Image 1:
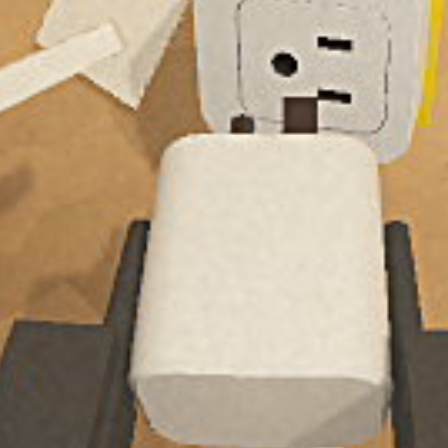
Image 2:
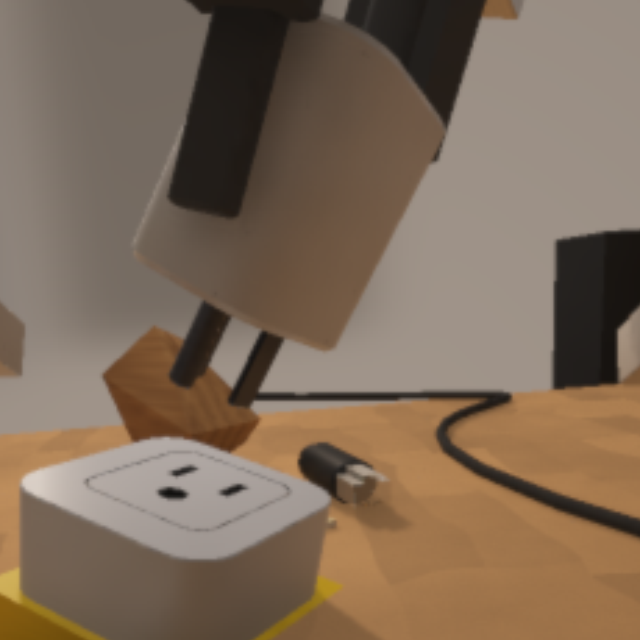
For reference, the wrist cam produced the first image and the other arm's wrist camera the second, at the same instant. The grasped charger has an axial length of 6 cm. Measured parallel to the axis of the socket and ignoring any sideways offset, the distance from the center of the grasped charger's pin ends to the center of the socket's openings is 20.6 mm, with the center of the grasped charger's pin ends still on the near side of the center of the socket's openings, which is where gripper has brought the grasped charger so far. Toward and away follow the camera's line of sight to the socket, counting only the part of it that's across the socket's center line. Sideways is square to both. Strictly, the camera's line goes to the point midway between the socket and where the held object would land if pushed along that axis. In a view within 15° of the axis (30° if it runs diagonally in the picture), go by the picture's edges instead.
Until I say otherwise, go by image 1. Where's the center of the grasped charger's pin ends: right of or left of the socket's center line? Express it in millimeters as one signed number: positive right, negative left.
-1.7
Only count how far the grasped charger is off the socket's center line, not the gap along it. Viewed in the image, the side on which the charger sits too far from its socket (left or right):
Left
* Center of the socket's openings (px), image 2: [192, 486]
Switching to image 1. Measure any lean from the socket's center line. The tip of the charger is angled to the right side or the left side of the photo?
It is angled to the left side.
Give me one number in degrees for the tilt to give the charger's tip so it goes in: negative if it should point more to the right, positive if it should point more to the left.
-18°
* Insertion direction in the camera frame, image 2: [-0.15, 0.91, 0.39]
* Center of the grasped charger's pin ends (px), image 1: [273, 121]
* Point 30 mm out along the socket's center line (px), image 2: [207, 335]
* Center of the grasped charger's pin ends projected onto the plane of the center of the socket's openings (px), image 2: [187, 490]
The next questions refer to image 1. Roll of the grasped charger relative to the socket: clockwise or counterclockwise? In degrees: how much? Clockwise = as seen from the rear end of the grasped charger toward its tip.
Clockwise, 2 degrees
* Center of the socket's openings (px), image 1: [311, 67]
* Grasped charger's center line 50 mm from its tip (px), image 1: [263, 355]
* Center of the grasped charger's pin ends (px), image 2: [198, 387]
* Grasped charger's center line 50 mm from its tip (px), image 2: [322, 122]
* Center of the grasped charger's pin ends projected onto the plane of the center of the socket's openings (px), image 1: [301, 69]
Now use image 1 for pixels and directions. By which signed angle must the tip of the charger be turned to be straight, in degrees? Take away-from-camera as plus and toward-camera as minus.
+6°
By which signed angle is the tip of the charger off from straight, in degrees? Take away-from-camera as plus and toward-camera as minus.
-6°
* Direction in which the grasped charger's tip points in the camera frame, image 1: [0.00, -0.66, 0.75]
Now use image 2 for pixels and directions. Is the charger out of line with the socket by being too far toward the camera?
Yes
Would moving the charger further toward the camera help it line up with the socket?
No
